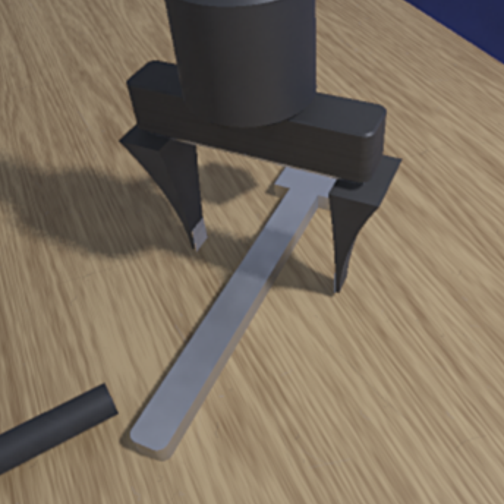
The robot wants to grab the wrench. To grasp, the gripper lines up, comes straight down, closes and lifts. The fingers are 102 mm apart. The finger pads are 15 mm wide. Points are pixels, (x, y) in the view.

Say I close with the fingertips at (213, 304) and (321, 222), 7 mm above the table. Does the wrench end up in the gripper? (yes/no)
no
